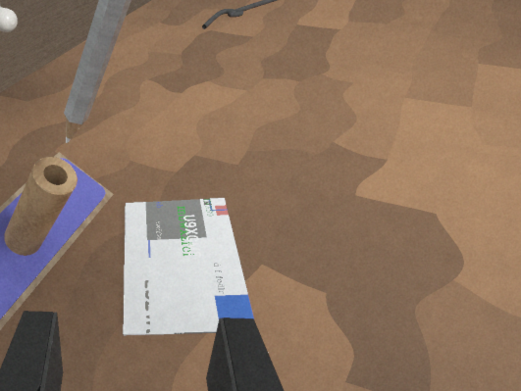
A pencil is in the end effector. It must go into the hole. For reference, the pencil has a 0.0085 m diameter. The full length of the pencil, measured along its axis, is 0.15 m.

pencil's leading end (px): [66, 142]
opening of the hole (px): [55, 174]
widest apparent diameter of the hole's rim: 25 px
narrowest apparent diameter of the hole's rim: 19 px
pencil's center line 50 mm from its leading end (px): [108, 20]
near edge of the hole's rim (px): [51, 183]
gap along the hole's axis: 19.8 mm
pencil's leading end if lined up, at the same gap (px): [71, 143]
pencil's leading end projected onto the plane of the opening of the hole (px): [51, 173]

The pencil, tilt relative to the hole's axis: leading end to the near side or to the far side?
near side

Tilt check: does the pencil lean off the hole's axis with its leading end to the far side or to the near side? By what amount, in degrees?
near side, 3 degrees

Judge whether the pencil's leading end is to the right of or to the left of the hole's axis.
left

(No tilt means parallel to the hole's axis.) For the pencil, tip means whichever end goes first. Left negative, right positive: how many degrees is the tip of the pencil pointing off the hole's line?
6°
